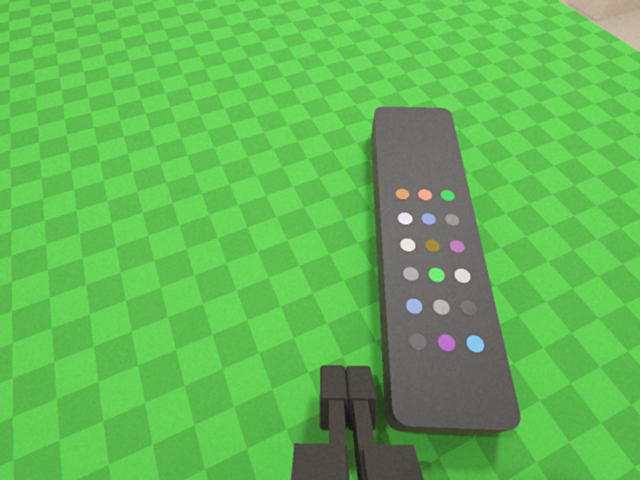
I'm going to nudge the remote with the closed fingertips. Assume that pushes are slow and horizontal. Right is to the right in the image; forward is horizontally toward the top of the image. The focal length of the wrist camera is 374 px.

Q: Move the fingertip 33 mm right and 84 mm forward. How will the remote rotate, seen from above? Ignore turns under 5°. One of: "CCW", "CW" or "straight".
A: straight

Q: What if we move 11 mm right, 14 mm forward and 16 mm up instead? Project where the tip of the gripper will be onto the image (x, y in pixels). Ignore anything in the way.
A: [373, 335]

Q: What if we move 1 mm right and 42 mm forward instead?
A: [344, 289]
